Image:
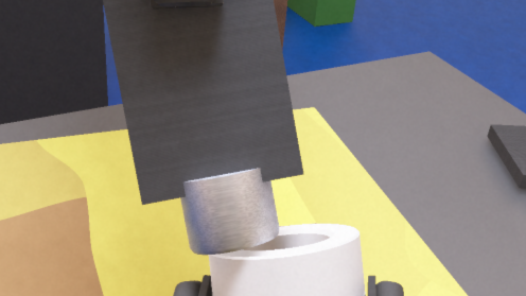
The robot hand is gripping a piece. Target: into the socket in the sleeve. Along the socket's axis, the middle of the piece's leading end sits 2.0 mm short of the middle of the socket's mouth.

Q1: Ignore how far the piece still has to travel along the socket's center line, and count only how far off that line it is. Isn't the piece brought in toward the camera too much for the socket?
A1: Yes
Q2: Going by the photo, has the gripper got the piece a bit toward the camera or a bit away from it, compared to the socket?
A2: A bit toward the camera, 7.2 mm.
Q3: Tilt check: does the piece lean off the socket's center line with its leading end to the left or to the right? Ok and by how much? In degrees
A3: right, 4.4 degrees
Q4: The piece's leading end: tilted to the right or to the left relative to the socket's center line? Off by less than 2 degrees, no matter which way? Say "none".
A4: right
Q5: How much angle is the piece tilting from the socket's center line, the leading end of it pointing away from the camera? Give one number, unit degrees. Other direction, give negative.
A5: 1.0
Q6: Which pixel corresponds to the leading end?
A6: [236, 241]
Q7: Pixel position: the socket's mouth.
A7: [284, 238]
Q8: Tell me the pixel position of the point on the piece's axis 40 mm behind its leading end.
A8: [201, 52]
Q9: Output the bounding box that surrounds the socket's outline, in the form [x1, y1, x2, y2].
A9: [238, 229, 330, 249]
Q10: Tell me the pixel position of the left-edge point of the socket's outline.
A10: [238, 244]
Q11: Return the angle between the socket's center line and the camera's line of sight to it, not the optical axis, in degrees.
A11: 79.3 degrees
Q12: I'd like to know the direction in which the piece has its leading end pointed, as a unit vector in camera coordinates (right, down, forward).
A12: [0.17, 0.98, 0.06]
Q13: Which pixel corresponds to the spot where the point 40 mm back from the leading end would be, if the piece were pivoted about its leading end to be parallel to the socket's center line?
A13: [216, 51]
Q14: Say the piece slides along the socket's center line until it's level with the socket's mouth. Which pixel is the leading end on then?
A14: [237, 251]
